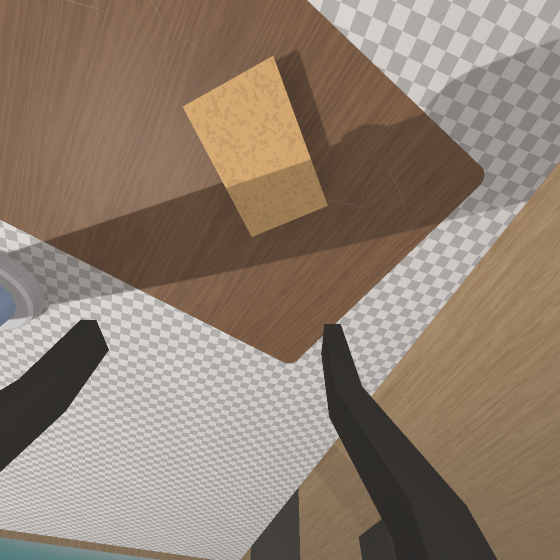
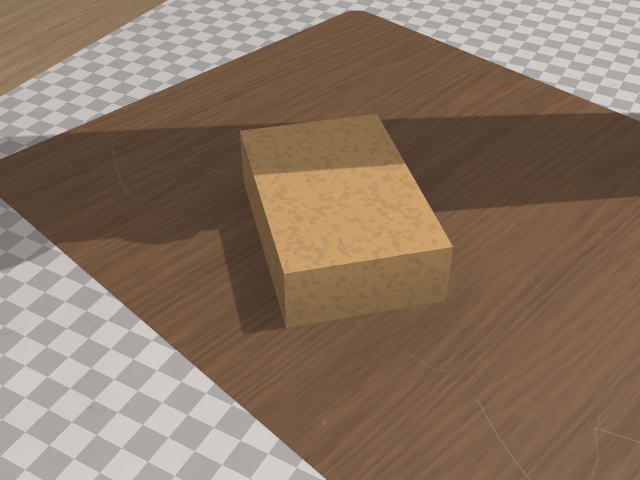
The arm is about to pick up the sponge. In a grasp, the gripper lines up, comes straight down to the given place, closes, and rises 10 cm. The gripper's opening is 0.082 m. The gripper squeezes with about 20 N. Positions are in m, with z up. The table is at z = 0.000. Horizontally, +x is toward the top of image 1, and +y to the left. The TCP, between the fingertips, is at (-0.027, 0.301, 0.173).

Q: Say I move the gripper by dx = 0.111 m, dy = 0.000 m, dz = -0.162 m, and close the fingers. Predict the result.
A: The fingers miss it, and close on air.

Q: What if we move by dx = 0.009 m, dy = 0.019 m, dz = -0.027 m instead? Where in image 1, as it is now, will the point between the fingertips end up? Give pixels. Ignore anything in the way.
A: (178, 276)

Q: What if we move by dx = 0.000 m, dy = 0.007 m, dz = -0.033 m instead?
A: (211, 287)

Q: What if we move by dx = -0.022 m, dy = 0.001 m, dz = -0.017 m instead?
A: (224, 347)

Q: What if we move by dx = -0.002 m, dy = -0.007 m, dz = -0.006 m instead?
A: (234, 331)
